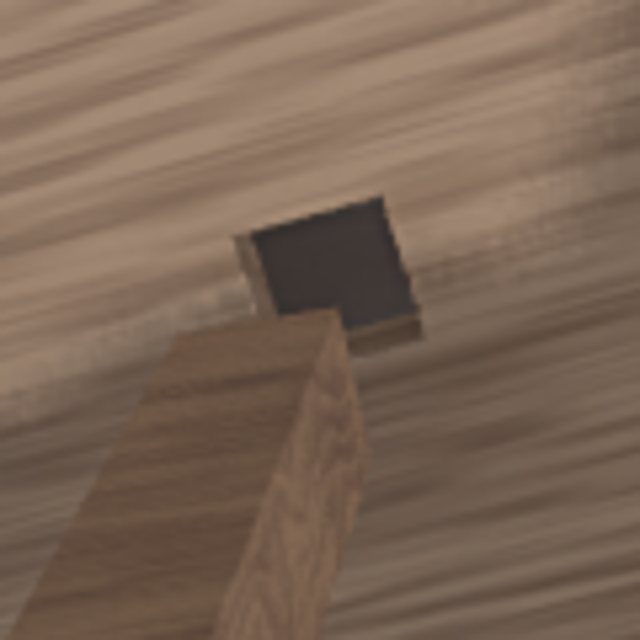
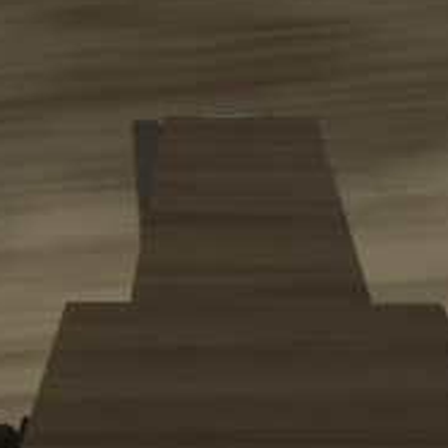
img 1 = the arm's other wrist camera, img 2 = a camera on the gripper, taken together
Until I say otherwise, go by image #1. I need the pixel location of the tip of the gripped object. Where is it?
(275, 396)
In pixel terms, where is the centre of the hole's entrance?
(329, 288)
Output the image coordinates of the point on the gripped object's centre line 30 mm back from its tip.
(204, 566)
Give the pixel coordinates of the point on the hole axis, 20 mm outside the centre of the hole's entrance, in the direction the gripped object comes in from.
(307, 372)
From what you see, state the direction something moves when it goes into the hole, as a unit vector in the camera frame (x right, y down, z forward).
[-0.02, -0.23, 0.97]
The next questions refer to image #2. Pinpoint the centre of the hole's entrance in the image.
(207, 186)
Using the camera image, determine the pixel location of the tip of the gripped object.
(239, 192)
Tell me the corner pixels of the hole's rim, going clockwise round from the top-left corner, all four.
(132, 122), (271, 112), (282, 251), (143, 261)
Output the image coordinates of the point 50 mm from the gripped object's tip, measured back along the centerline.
(248, 383)
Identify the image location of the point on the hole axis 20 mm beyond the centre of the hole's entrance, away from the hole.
(193, 238)
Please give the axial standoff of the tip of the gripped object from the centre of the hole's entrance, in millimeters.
15.8 mm
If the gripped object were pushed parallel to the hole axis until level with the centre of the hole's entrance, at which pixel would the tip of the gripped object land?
(246, 156)
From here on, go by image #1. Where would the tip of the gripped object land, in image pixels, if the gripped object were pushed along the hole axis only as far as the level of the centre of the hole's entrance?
(295, 328)
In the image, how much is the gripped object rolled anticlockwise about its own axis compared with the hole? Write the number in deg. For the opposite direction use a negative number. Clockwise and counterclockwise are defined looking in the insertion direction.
-5
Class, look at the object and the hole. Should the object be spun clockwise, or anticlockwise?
anticlockwise
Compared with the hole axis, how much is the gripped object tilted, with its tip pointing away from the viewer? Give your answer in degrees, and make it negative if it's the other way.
-1
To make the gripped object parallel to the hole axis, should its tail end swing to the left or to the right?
right
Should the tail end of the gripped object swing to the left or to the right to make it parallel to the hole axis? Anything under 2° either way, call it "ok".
right
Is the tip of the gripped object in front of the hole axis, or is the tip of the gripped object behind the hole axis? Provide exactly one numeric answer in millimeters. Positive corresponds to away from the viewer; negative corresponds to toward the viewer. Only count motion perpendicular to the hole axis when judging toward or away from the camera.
4.5
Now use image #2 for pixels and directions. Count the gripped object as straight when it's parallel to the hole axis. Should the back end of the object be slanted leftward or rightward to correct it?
It should be slanted leftward.
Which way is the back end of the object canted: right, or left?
It's canted right.
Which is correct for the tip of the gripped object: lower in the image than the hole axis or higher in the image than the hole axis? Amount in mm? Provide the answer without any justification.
higher, 3.0 mm
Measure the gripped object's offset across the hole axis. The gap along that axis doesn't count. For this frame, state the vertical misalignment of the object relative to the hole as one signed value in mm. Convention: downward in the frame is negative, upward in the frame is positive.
+3.0 mm
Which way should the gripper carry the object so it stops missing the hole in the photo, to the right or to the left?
It should carry it to the left.
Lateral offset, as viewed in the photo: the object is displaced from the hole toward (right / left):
Right
